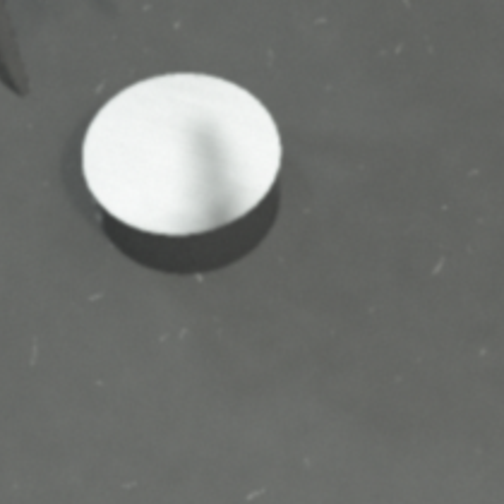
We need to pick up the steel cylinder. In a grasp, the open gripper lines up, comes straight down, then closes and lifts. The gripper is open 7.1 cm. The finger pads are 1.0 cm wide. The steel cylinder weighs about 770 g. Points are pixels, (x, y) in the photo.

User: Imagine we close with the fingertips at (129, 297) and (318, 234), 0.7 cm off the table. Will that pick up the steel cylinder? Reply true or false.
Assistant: false
